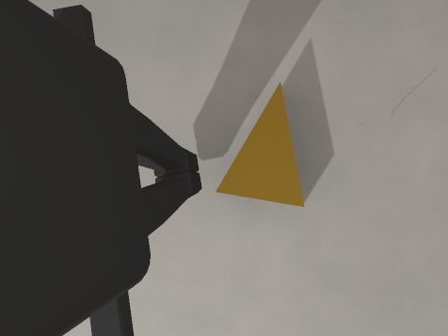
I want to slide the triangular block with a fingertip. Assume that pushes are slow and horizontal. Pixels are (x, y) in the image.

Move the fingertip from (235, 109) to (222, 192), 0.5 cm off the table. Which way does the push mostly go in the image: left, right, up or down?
down

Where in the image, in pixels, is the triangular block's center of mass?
(268, 160)

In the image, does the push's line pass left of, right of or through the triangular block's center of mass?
Left of it

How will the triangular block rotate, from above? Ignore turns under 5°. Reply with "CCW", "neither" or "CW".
CCW
